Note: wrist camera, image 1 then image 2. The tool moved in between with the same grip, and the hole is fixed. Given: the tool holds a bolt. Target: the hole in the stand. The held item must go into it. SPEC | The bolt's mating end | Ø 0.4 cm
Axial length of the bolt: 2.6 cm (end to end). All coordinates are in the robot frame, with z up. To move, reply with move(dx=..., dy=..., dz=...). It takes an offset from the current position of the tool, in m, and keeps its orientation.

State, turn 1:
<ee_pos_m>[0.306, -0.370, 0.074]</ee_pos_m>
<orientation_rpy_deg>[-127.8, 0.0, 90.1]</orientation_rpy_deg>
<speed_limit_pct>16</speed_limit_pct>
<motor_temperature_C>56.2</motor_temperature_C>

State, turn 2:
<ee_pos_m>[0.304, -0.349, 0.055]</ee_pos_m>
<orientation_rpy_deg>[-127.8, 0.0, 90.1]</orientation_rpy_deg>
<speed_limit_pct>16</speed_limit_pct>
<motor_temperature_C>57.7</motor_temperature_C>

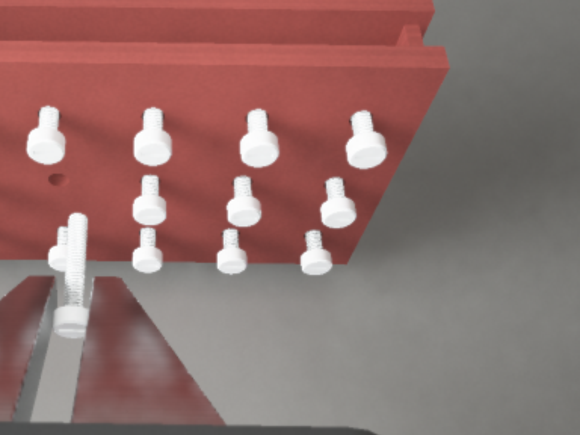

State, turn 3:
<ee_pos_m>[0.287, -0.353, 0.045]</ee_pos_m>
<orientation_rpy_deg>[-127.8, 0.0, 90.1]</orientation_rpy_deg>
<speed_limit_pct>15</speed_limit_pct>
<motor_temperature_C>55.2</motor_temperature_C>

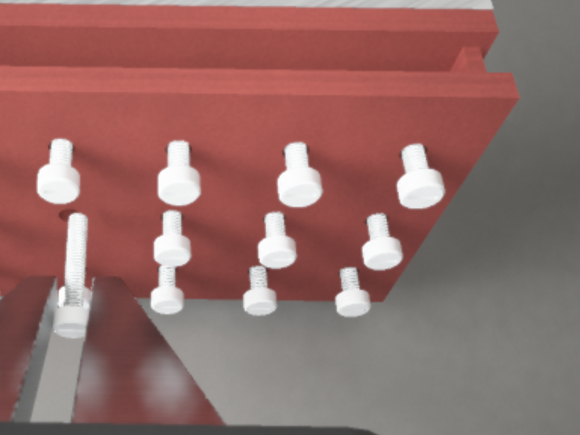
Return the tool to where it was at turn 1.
move(dx=0.019, dy=-0.017, dz=0.029)
